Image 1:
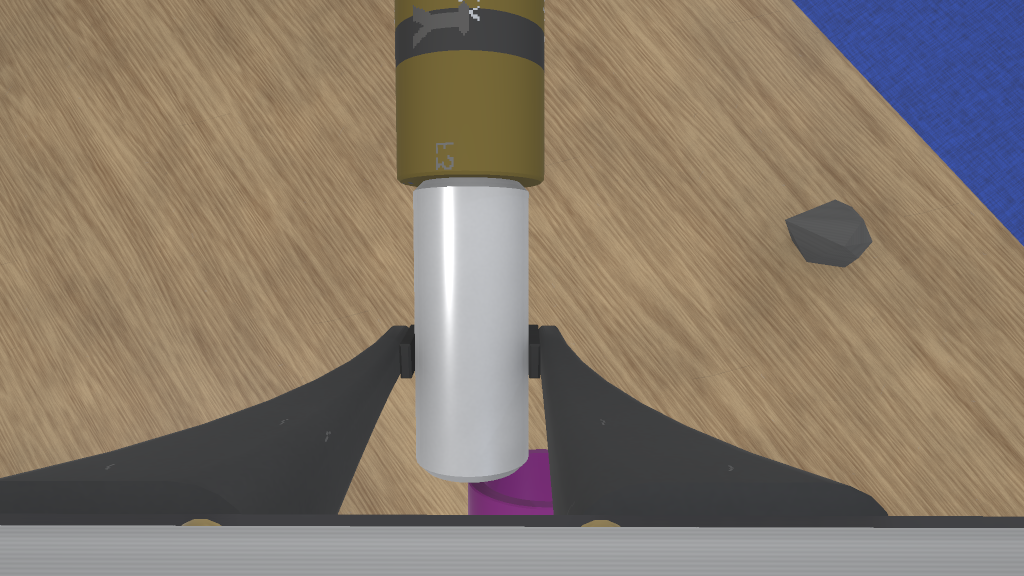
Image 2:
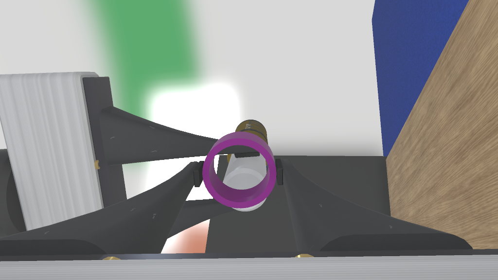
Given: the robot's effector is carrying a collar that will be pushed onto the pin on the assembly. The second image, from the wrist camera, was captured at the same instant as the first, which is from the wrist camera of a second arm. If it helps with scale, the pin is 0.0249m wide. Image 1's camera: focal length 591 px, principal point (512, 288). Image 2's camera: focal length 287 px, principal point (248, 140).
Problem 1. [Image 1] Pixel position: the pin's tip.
(472, 464)
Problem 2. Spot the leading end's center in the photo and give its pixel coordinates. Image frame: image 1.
(544, 474)
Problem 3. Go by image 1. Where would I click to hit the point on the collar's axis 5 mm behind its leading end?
(544, 496)
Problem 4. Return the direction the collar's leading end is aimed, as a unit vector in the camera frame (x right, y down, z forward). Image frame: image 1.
[0.00, -1.00, -0.07]
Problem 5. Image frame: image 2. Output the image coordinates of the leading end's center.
(241, 164)
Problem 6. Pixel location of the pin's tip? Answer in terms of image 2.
(244, 191)
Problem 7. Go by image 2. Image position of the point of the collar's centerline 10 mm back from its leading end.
(239, 170)
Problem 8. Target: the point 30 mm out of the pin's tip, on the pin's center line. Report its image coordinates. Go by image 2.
(241, 220)
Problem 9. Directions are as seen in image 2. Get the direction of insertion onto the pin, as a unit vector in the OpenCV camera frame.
[0.03, -0.23, 0.97]
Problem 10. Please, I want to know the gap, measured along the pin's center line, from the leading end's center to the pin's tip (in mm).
2
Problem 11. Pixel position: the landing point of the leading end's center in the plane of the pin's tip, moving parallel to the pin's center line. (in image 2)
(241, 162)
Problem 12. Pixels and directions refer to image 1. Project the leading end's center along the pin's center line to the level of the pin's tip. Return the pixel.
(544, 466)
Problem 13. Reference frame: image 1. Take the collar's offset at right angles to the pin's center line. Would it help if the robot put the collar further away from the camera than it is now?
Yes
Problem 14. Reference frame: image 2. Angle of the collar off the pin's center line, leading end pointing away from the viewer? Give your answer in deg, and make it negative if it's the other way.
0
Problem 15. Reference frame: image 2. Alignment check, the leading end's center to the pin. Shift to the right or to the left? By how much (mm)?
4 mm right
